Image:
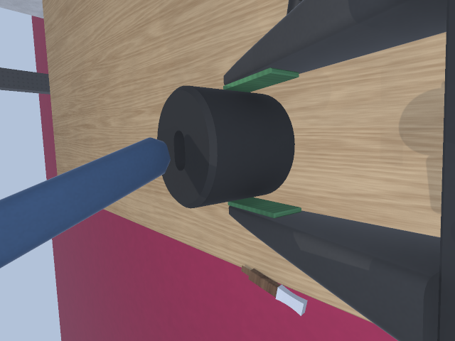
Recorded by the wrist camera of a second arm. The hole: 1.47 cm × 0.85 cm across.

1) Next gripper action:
Swing the grasped handle's back end 19° up in the image and 17° farther from the camera, pivoting on its leading end. Twist it 6° counterclockwise, as seen from its back end. Move the grasped handle 4 mm farther from the camera. Then slide it straight in.
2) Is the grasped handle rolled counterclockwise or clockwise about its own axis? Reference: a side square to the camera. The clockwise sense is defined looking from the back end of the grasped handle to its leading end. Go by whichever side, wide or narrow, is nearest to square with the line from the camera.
Clockwise
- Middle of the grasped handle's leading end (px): (164, 152)
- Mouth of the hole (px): (179, 150)
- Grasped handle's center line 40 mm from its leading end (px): (37, 215)
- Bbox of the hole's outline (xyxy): [173, 130, 185, 170]
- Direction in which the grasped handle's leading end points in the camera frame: [0.55, -0.41, 0.73]
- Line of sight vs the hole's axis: 64°
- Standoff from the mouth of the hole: 8 mm
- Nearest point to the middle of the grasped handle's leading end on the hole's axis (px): (159, 151)
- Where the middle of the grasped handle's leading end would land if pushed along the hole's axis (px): (184, 151)
